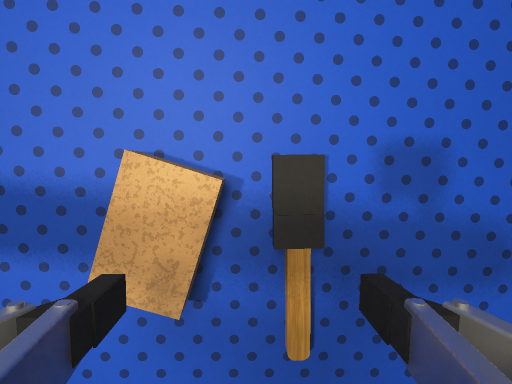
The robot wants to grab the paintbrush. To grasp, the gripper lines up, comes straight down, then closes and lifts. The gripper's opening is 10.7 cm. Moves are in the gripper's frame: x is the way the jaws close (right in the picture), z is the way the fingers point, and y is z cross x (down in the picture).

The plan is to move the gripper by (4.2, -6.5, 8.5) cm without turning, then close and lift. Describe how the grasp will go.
It's held firmly, and lifts cleanly.

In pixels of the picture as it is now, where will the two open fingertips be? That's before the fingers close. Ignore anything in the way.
(231, 155) and (372, 158)

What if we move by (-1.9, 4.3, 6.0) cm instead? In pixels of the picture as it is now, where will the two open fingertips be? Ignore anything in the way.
(138, 312) and (294, 311)

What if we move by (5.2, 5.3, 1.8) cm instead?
(241, 369) and (433, 367)

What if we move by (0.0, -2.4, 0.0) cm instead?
(124, 241) and (362, 242)

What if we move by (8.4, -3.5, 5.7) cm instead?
(291, 200) and (449, 202)

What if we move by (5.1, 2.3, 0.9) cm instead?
(240, 327) and (448, 325)

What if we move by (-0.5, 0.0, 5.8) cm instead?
(156, 251) and (316, 252)

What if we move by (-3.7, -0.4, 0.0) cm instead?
(42, 282) and (281, 282)
